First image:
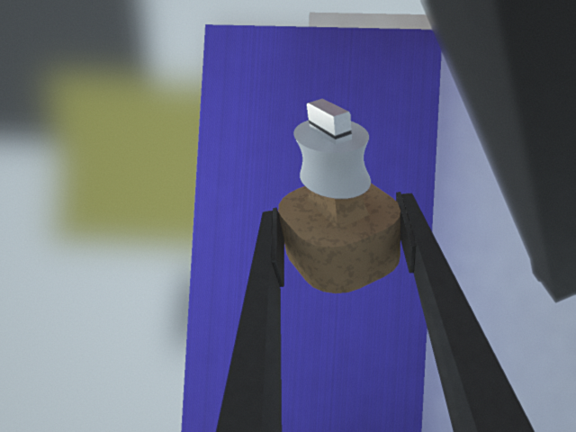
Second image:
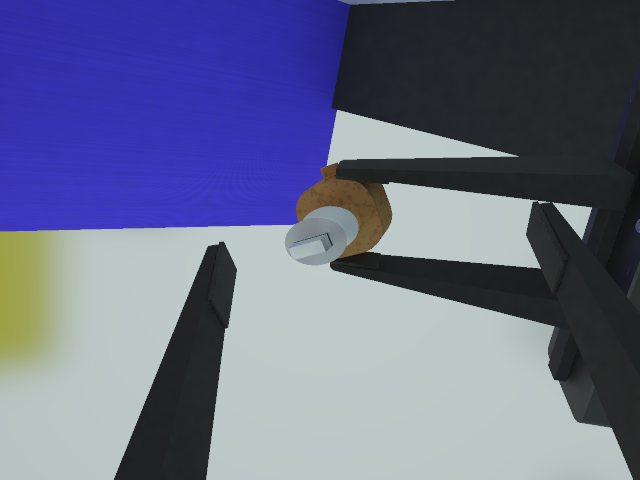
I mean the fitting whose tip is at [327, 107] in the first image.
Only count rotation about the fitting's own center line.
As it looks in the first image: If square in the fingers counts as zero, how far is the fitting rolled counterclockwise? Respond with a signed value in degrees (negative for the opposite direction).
27.0

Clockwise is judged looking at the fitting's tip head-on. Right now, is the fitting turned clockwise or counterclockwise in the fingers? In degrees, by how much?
counterclockwise, 27.0 degrees

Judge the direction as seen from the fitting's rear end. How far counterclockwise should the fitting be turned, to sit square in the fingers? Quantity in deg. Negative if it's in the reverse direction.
27.0

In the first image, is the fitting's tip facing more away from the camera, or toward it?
toward

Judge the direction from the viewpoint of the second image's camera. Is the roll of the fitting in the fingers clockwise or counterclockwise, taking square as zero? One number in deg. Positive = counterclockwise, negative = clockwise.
27.0
